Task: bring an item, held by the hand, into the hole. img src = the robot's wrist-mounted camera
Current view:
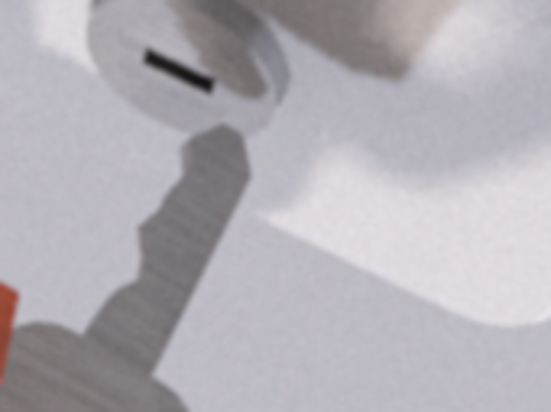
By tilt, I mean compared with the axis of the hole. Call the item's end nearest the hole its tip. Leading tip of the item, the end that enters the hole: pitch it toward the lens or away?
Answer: Away
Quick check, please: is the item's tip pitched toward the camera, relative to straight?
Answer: Yes
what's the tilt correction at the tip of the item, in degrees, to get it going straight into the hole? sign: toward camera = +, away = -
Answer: -5°
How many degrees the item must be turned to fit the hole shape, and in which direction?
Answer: 12° counterclockwise
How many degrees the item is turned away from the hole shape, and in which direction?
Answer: 12° clockwise
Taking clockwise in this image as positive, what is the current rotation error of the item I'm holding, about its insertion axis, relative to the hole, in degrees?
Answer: +12°
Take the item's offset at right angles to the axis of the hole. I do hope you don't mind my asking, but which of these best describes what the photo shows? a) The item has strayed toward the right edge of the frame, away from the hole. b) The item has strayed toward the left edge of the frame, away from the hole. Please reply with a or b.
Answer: a
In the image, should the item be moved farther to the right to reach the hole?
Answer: No
